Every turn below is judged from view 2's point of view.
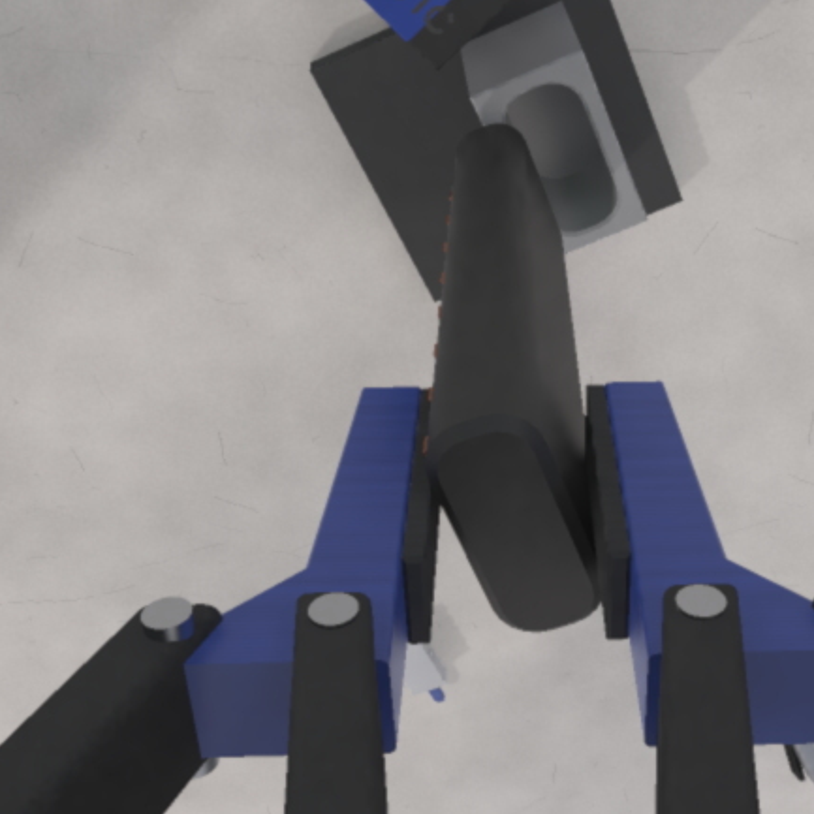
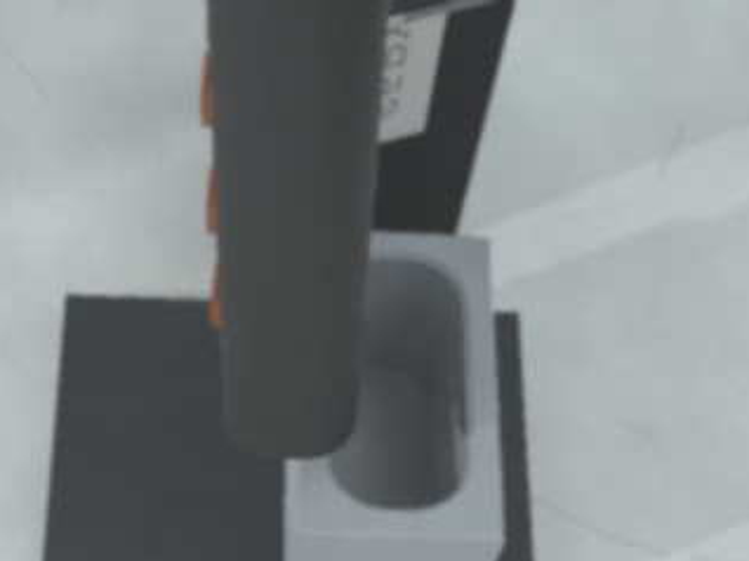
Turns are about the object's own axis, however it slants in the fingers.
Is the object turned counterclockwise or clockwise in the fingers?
counterclockwise
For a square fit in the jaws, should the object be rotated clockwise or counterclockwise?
clockwise
